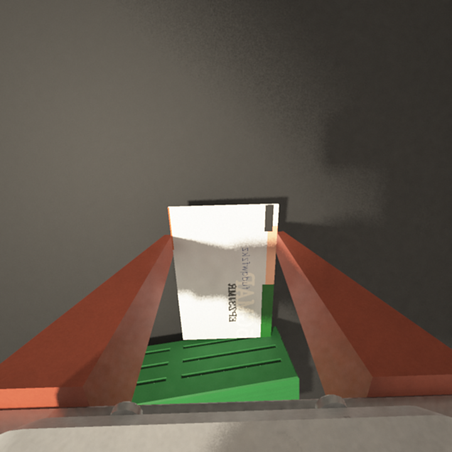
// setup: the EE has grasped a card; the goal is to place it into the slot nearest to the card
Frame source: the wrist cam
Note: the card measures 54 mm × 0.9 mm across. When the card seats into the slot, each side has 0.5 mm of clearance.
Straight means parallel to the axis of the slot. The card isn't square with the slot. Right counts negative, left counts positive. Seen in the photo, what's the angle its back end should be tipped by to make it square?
3.6°
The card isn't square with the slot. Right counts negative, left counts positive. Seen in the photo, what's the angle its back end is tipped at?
-3.6°
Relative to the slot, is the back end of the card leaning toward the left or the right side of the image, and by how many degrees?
Toward the right side, 3.6 degrees
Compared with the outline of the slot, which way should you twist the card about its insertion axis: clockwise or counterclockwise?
Twist it counterclockwise.
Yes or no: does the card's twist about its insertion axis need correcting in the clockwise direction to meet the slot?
No
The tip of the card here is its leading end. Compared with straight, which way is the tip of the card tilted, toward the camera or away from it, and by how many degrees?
Away from the camera, 4.0°
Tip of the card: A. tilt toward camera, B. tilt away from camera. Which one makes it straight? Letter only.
A
